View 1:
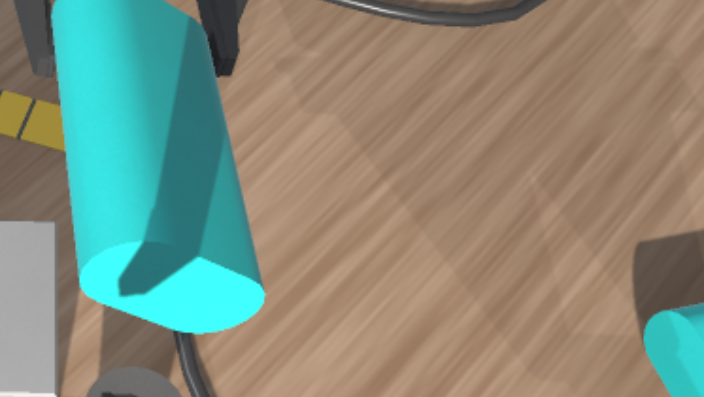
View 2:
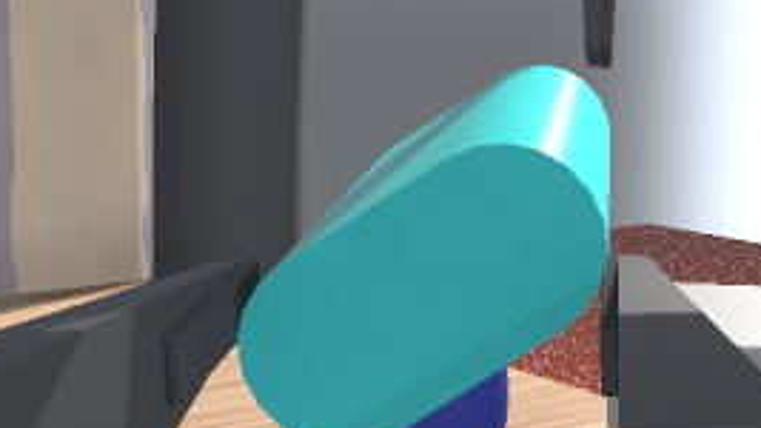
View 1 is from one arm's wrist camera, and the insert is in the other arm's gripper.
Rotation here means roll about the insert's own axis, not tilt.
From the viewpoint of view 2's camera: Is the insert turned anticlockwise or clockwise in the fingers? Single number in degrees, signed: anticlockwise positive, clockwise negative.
32

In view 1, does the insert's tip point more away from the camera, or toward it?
toward

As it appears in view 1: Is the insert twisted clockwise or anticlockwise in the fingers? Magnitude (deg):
clockwise, 32°

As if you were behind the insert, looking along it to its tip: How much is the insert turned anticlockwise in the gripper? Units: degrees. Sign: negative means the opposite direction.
32
